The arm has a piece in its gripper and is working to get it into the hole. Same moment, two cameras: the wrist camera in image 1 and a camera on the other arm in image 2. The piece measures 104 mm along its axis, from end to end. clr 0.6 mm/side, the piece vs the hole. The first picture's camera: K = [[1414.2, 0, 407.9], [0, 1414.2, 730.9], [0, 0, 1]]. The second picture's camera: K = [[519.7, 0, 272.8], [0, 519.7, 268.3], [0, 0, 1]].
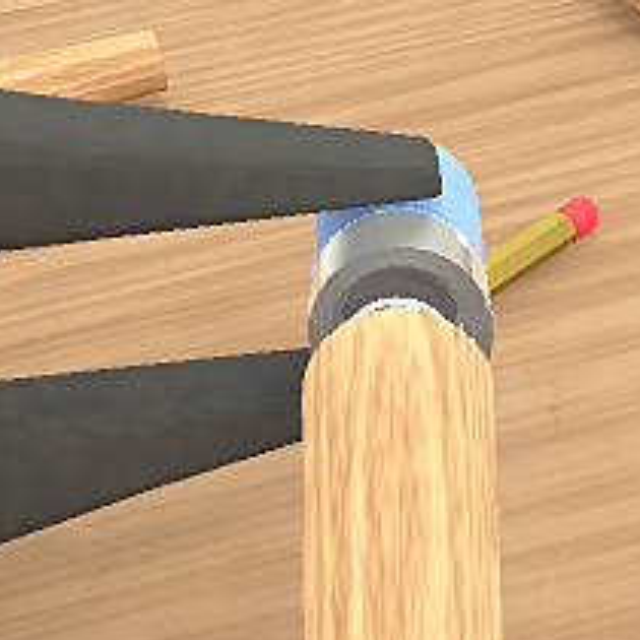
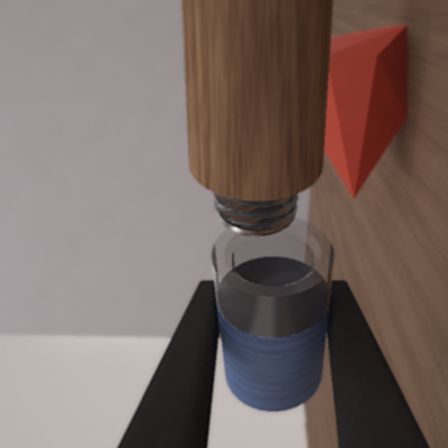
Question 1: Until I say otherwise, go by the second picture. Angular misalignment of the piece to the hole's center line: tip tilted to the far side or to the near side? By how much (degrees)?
0°
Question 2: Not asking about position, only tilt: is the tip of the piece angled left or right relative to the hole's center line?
Left
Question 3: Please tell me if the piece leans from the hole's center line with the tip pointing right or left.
Left
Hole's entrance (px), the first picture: [400, 336]
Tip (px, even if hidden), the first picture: [397, 351]
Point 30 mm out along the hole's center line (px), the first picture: [403, 453]
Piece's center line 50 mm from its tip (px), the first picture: [402, 596]
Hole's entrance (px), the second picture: [272, 252]
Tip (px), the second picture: [255, 212]
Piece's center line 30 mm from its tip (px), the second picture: [257, 53]
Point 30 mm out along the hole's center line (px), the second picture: [272, 116]
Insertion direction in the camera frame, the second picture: [0.00, 0.73, 0.68]
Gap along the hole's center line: 10.3 mm
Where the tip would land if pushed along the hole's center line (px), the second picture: [257, 253]
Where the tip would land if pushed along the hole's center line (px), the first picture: [396, 314]
